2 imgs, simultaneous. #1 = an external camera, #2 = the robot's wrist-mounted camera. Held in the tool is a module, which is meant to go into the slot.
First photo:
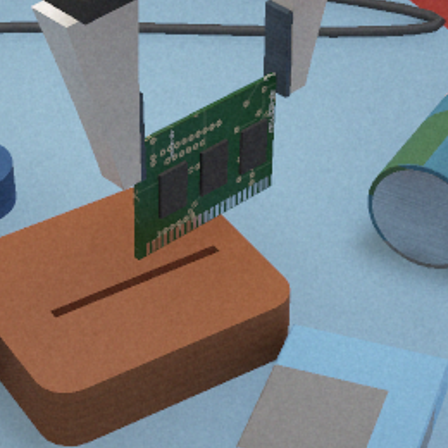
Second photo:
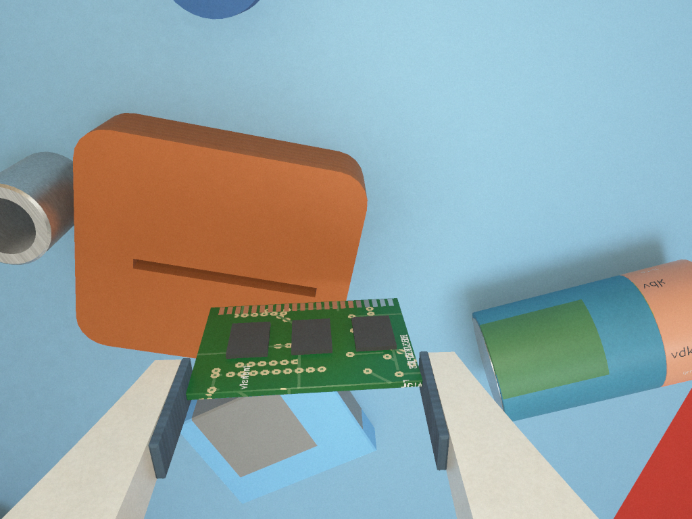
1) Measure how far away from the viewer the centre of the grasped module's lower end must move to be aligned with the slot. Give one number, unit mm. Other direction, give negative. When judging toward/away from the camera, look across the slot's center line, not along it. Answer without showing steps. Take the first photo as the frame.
-11.7

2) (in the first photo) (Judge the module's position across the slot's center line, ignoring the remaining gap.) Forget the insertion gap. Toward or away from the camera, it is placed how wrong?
Too far away from the camera

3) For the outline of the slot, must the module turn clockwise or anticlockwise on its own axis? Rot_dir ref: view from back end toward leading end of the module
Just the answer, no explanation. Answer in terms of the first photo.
clockwise

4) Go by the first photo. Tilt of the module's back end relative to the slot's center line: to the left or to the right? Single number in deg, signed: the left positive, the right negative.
-1

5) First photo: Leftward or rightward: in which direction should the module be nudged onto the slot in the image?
Leftward

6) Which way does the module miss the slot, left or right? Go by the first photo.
right

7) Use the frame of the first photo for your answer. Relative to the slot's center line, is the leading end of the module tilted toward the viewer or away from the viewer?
toward

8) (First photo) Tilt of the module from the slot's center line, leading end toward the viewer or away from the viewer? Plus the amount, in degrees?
toward, 3°
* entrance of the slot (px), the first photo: (136, 280)
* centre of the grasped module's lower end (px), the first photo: (204, 221)
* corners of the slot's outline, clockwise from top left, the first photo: (49, 311), (213, 245), (219, 251), (55, 317)
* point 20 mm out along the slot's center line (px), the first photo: (133, 218)
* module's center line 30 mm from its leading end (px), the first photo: (206, 121)
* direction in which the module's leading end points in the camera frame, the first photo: [-0.01, 0.75, 0.66]
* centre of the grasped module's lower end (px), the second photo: (304, 305)
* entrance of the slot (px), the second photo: (226, 278)
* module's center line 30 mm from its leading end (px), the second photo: (305, 378)
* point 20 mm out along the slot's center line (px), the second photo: (211, 319)
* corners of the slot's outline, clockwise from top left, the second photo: (133, 258), (316, 288), (315, 297), (132, 268)
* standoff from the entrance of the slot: 9.2 mm
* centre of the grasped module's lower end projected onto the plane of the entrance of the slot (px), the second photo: (306, 287)
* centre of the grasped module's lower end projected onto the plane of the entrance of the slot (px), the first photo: (205, 249)
